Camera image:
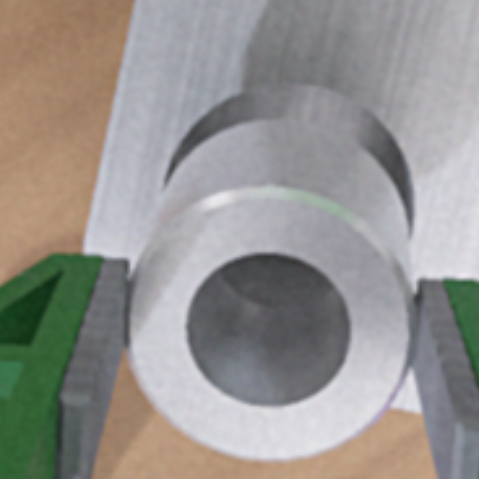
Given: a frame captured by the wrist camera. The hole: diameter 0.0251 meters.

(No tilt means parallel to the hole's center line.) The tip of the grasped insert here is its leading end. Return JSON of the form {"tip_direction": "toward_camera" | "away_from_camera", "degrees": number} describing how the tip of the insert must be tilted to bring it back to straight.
{"tip_direction": "away_from_camera", "degrees": 2.1}
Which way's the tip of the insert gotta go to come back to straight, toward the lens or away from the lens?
Away
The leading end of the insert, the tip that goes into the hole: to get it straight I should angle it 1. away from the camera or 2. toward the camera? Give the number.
1
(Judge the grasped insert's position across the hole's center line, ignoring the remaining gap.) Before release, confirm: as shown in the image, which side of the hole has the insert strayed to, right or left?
Left
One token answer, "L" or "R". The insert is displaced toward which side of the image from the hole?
L
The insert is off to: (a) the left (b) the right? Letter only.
a
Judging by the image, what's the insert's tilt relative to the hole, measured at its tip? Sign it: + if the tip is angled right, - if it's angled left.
3.4°
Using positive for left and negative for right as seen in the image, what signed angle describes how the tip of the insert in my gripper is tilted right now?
-3.4°
